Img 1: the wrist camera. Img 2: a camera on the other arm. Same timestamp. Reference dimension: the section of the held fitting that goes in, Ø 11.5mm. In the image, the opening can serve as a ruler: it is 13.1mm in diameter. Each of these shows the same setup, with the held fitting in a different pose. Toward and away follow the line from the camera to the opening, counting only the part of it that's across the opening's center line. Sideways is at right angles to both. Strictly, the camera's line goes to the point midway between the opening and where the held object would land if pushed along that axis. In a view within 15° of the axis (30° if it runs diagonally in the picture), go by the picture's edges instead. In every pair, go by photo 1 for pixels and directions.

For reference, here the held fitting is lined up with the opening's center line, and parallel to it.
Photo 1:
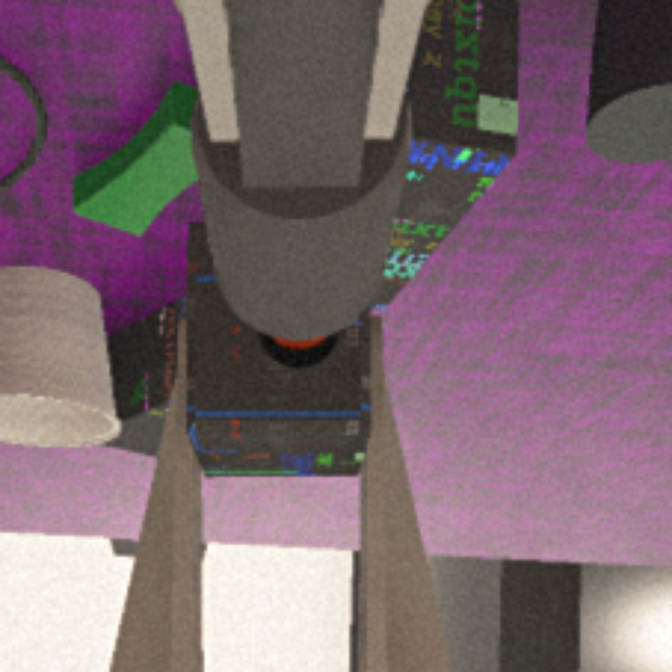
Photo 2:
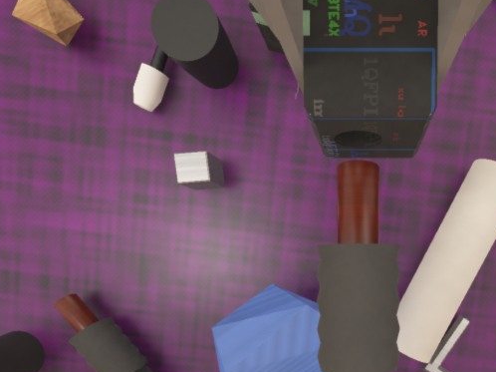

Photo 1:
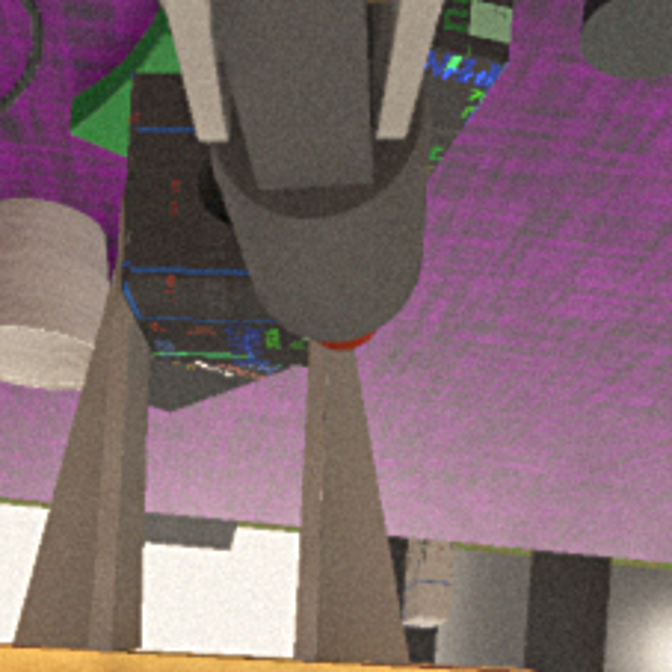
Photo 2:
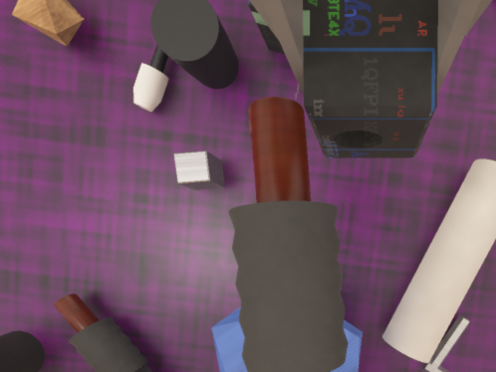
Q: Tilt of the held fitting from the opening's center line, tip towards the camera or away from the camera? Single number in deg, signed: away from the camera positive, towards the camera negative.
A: -1

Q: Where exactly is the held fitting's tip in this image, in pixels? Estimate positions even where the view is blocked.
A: (343,314)

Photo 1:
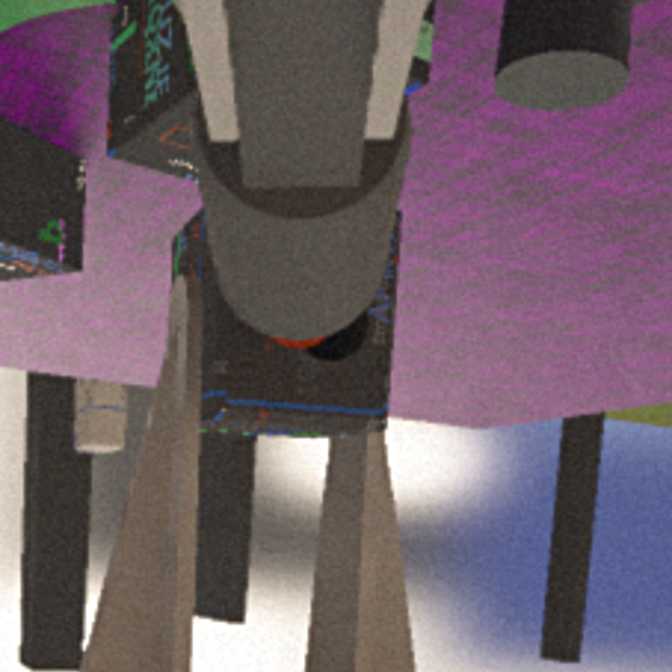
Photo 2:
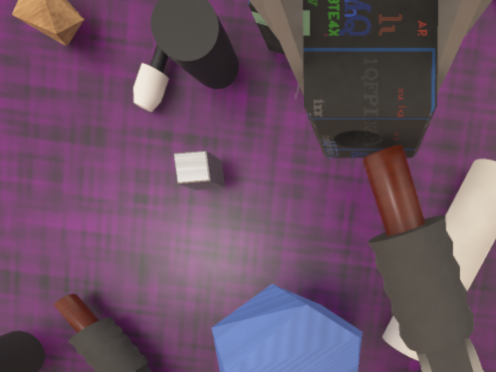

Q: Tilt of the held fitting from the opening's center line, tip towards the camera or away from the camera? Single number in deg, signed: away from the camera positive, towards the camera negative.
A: 13

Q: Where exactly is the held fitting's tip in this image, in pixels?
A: (298,311)

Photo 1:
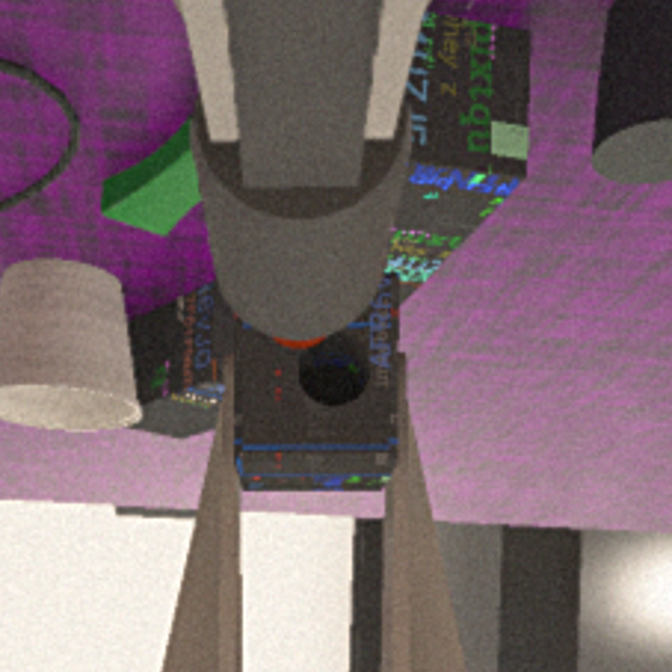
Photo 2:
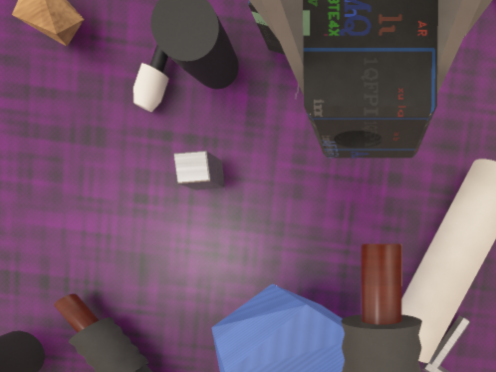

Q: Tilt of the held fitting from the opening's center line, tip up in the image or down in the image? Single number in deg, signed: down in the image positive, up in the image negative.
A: 2

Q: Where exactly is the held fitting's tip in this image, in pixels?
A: (298,311)

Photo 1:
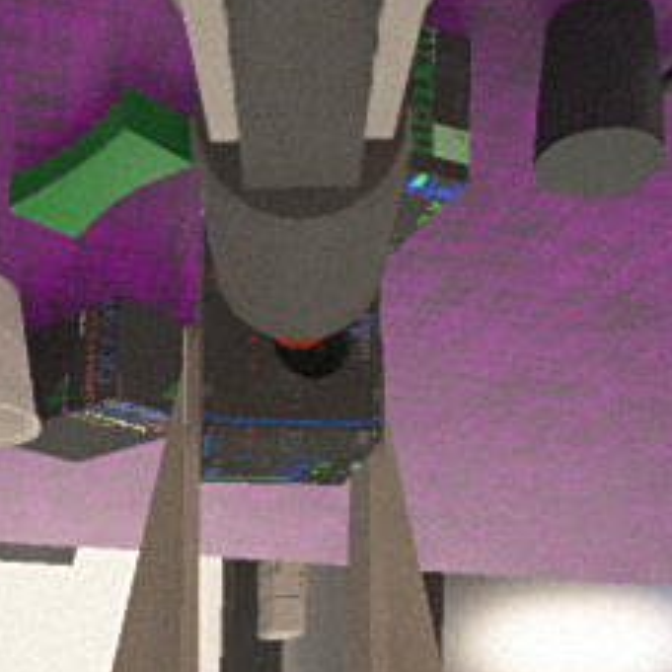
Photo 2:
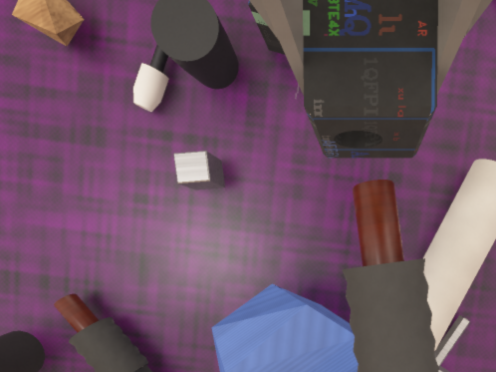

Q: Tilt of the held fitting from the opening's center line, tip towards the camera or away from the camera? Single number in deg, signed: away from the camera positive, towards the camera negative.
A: 3

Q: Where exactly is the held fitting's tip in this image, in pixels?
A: (298,311)

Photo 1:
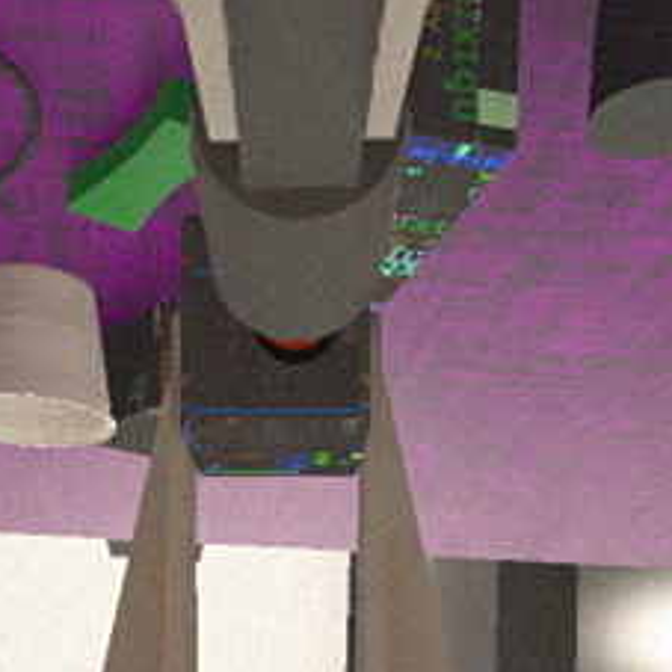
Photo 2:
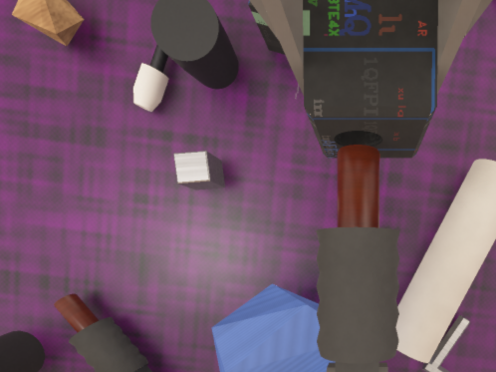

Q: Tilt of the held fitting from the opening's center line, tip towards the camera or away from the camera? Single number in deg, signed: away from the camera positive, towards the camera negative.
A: 0

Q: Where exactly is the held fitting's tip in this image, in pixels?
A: (295,312)
